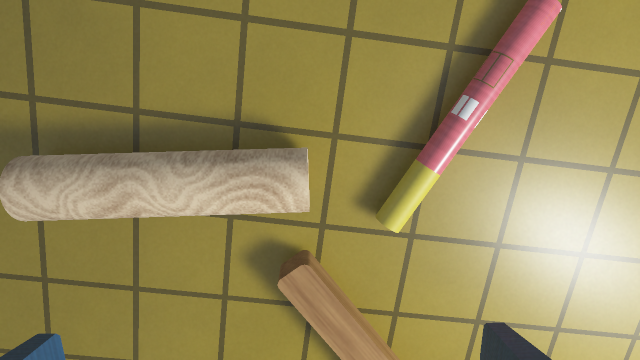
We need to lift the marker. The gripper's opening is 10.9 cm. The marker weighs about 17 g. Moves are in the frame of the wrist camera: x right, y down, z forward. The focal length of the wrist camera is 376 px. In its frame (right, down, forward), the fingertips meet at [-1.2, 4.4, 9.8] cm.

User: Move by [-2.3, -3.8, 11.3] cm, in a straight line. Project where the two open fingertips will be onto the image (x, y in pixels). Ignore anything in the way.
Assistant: [160, 190] and [355, 187]

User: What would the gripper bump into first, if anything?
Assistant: The wooden rod
